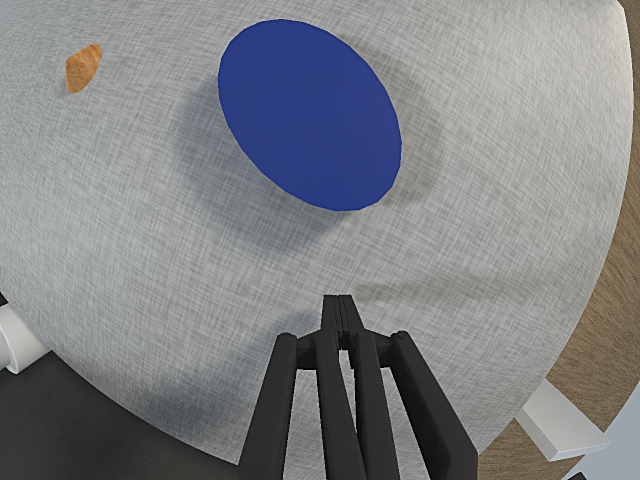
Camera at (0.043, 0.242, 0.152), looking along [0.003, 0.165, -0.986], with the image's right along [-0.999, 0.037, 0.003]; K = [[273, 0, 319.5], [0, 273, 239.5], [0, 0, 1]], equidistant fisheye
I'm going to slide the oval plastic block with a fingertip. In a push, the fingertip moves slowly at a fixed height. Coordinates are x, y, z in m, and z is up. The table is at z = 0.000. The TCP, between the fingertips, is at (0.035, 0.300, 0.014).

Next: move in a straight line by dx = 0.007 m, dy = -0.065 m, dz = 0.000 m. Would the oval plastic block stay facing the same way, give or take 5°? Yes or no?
Yes
